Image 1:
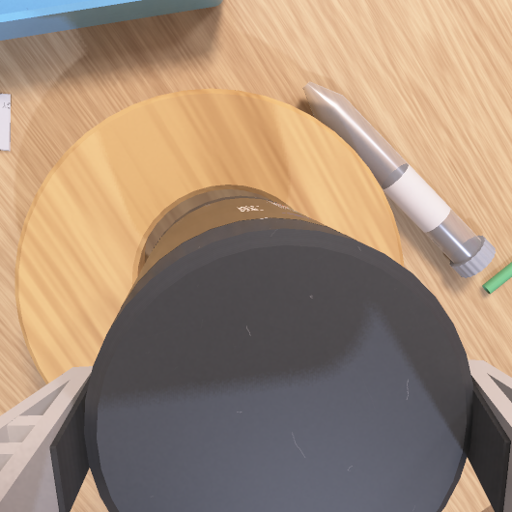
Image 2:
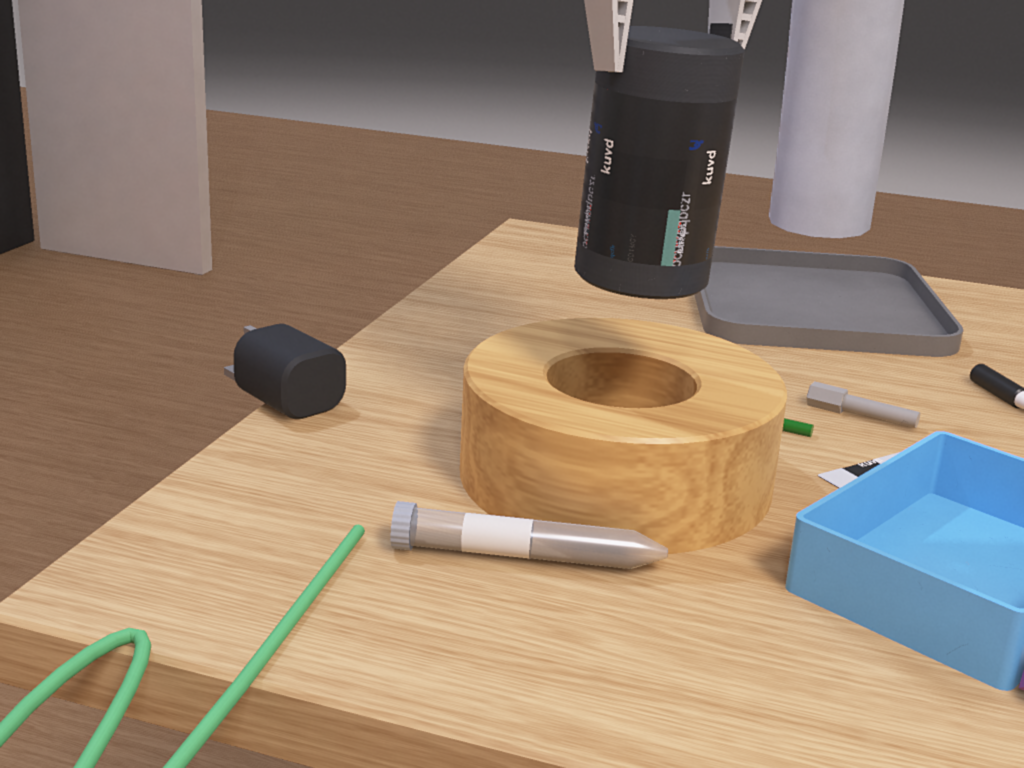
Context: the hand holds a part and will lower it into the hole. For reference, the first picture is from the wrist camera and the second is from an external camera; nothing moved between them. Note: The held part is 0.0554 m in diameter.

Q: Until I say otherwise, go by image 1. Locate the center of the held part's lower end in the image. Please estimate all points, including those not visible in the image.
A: (240, 293)
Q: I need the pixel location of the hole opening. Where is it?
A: (229, 281)
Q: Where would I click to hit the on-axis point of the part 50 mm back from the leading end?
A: (256, 339)
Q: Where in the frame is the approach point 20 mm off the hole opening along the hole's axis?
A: (233, 293)
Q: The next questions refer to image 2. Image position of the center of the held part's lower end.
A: (640, 278)
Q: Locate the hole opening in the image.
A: (621, 376)
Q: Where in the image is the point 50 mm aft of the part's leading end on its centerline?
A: (656, 158)
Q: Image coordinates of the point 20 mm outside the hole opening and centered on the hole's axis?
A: (625, 332)
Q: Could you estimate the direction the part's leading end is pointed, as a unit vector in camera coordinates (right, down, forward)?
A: [-0.09, 0.92, 0.39]
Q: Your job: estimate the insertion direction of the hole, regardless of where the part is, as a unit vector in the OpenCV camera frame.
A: [-0.05, 0.92, 0.38]
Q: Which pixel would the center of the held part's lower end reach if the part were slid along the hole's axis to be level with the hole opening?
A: (630, 380)
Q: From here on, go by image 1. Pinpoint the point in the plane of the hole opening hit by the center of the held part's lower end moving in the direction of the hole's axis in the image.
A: (229, 264)
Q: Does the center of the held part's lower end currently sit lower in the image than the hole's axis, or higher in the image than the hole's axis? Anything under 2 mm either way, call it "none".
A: Higher
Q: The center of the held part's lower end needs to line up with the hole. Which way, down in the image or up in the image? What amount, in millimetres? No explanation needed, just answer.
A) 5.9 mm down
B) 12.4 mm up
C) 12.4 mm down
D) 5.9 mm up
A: A
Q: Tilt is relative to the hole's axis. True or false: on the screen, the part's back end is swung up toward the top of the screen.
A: True
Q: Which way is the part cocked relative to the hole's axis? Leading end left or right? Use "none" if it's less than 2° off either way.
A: none
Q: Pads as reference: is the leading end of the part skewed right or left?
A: Left
